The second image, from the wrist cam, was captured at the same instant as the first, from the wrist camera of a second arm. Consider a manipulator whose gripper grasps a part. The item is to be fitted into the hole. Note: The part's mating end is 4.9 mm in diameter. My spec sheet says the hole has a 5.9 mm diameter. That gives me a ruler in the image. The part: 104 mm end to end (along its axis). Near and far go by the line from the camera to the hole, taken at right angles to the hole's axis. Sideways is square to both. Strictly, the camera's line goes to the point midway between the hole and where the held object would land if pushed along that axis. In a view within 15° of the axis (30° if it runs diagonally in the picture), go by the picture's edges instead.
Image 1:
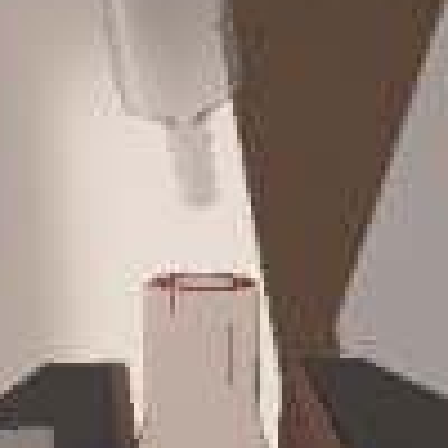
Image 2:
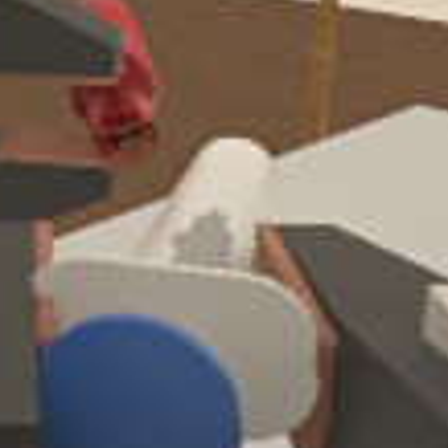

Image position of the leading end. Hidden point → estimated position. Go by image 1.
[200, 201]
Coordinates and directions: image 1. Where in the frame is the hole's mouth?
[203, 281]
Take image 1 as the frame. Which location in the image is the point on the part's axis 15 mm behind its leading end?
[178, 77]
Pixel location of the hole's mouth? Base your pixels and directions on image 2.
[125, 138]
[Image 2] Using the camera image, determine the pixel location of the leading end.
[239, 162]
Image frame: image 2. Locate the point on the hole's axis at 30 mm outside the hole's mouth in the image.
[144, 212]
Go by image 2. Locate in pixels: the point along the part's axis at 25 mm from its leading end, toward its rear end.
[227, 193]
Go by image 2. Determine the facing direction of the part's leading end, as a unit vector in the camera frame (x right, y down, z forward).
[0.29, -0.11, 0.95]
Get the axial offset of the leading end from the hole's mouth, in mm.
5.7
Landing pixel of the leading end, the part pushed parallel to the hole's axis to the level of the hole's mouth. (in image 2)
[233, 150]
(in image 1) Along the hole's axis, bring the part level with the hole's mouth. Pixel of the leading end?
[199, 250]
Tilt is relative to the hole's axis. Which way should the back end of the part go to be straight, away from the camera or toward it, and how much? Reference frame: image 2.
Away from the camera, 17.5 degrees.
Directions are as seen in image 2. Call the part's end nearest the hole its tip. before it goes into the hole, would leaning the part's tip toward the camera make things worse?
no
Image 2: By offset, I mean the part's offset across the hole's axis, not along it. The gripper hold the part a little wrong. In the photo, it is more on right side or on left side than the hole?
Right side
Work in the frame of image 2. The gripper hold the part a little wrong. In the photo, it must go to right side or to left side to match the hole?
Left side
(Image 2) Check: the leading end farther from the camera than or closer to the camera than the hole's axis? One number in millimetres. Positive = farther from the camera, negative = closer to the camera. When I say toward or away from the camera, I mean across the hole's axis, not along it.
9.4
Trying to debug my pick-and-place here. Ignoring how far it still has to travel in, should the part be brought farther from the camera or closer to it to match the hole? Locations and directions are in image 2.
Closer
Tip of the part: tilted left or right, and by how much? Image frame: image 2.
Right by 10.7°
